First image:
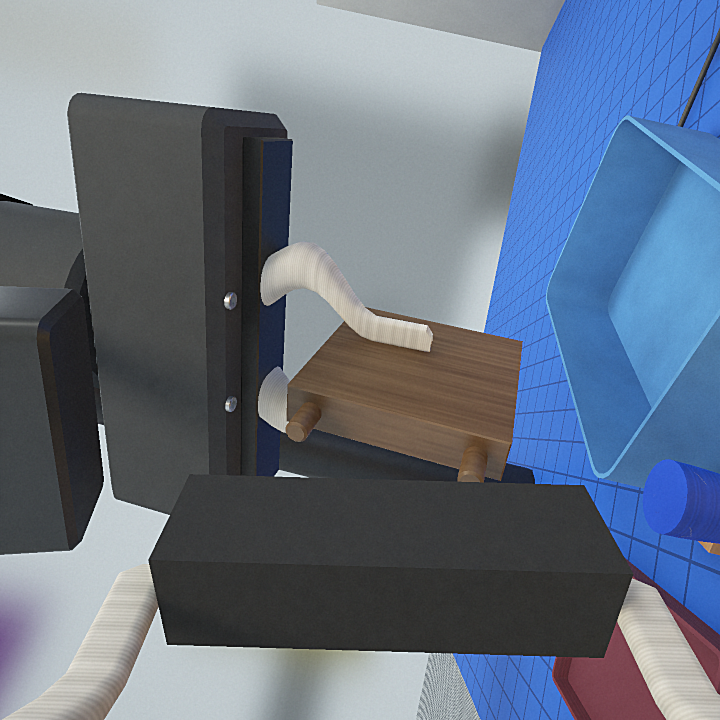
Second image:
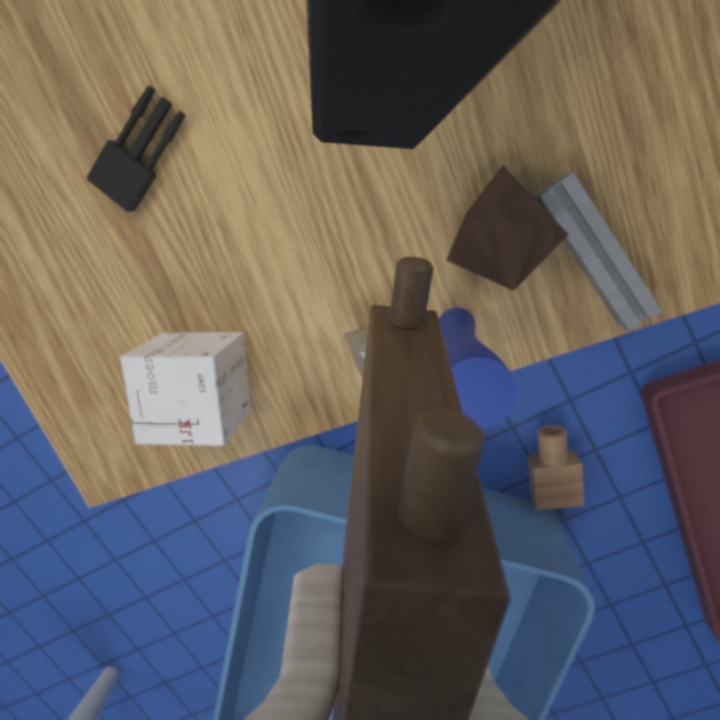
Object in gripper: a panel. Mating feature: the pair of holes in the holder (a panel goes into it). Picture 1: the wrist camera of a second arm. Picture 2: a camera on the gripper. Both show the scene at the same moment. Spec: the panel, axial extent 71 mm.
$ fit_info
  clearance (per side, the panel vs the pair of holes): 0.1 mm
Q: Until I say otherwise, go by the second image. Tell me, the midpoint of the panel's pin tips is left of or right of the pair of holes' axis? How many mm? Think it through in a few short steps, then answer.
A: Leading end at (427, 318), pair of holes at (374, 96)
Gap along the axis ≈ 24.6 mm
Pushed straight in, it lands at (446, 91)
Its miss has a component of 72.1 px right
Scale that way ≈ 9.03 px/mm
Offset = 72.1 / 9.03 = 8.0 mm
Answer: right, 8.0 mm
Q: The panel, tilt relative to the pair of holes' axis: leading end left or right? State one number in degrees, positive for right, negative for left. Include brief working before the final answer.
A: Leading end at (427, 318)
50 mm back along its center line: (380, 597)
If it were straight, that would be at (397, 680)
The difference has a component of 19.8 px left
At about 6.69 px/mm, that's 19.8 / 6.69 = 3.0 mm
Its rear end leans asin(3.0 / 50) = 3° that way, so its leading end points right
Answer: +3
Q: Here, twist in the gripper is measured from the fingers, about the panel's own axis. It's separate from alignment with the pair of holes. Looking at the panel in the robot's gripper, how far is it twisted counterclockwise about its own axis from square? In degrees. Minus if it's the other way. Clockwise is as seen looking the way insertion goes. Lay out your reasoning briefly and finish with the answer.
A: Across its leading end, its midline runs from (403, 315) to (451, 320)
Square in the fingers, that would run from (403, 316) to (451, 320)
So it's rolled about 1° counterclockwise
Answer: +1
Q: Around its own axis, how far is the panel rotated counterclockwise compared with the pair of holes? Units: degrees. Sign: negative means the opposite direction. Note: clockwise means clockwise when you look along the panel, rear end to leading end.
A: +5
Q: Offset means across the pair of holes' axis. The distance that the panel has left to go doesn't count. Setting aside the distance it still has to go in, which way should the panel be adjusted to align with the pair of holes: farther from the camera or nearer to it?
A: Farther
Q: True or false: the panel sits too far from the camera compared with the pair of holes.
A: False
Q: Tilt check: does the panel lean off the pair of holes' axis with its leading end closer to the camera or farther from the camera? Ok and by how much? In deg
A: closer, 16°
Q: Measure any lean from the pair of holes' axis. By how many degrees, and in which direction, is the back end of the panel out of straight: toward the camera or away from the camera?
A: 16°, away from the camera
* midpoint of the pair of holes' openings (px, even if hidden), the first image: (405, 506)
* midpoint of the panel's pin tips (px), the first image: (379, 457)
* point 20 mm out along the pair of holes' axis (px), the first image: (400, 442)
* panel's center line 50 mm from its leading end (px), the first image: (422, 363)
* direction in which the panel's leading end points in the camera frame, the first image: [-0.31, 0.43, -0.85]
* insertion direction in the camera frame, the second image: [0.06, -0.98, -0.21]
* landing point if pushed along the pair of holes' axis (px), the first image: (381, 535)
